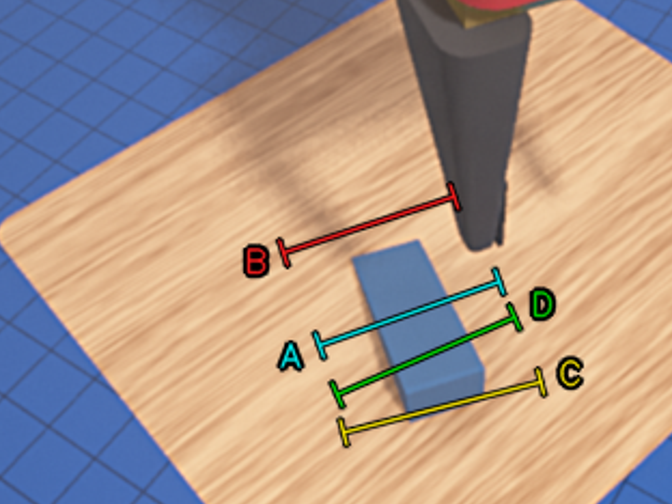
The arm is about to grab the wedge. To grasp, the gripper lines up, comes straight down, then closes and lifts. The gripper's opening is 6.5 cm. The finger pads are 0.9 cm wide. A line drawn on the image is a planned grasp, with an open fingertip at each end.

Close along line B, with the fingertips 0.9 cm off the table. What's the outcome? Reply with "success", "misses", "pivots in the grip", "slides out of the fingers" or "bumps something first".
misses
